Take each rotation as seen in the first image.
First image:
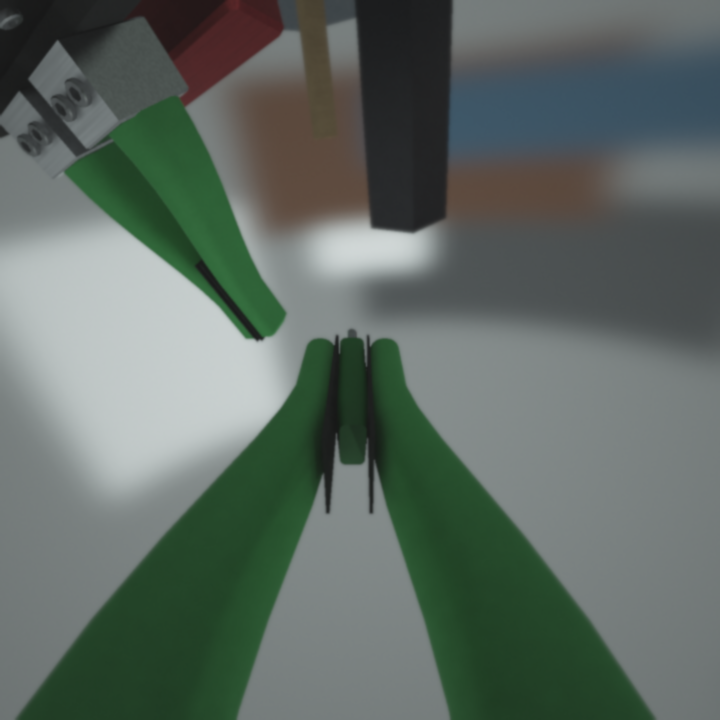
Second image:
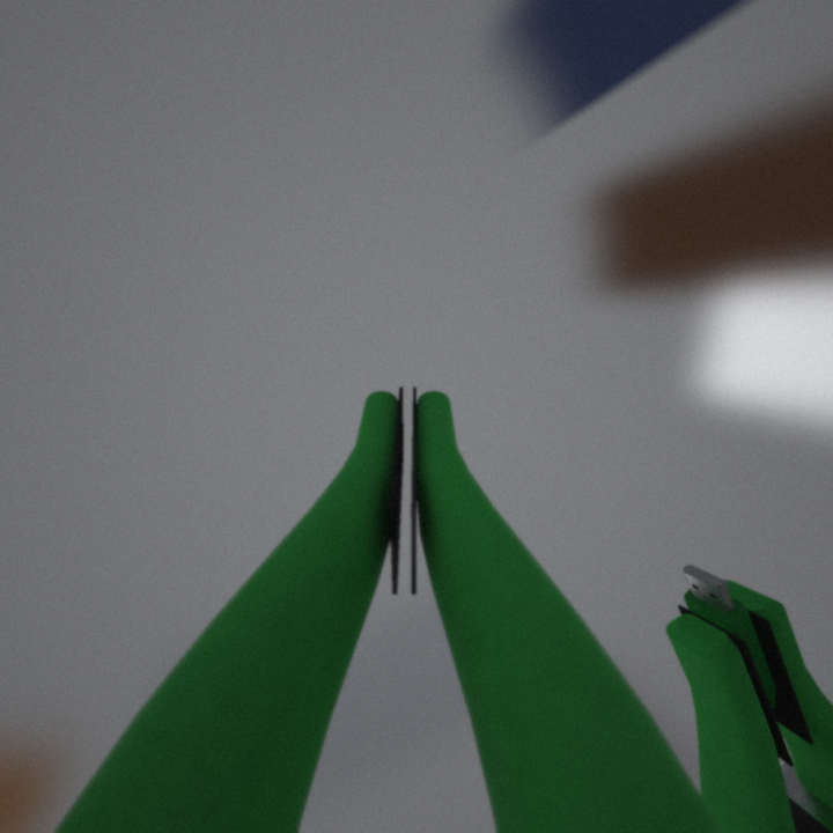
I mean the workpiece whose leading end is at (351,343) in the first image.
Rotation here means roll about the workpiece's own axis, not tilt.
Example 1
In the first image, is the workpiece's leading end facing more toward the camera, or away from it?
away
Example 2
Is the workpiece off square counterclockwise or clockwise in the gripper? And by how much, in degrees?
clockwise, 2°
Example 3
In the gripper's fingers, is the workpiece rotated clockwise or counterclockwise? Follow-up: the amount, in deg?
clockwise, 2°
